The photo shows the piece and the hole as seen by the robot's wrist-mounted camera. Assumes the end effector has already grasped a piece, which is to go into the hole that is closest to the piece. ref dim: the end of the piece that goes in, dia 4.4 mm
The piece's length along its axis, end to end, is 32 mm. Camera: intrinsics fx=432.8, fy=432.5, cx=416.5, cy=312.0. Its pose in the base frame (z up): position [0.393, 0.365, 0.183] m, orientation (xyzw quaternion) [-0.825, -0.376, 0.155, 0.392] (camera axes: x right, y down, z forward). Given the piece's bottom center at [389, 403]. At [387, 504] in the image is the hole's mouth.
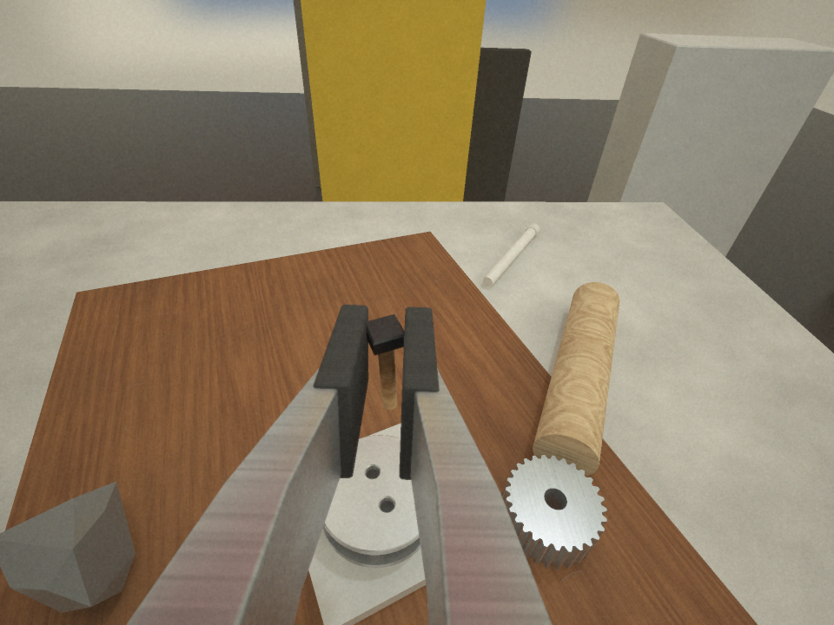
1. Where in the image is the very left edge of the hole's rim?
[379, 504]
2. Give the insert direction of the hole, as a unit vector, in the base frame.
[0.00, 0.00, -1.00]
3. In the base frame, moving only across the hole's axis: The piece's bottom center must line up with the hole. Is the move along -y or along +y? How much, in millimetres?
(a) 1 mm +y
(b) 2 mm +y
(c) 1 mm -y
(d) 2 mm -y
c
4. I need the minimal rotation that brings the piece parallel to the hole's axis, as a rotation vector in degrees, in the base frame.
[-3, 0, 0]
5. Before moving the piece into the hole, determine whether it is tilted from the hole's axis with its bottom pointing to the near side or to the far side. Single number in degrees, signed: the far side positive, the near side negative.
1
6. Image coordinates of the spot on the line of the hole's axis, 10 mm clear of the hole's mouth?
[386, 491]
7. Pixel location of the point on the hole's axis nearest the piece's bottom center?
[385, 403]
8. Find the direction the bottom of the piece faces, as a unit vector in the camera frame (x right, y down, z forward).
[0.00, 0.75, 0.67]
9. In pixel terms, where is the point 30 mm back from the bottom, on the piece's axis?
[384, 332]
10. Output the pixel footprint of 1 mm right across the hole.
2.5
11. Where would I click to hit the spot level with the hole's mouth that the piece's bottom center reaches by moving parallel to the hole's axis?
[390, 504]
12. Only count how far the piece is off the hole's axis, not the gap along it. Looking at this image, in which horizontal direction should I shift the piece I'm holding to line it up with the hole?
To the left.
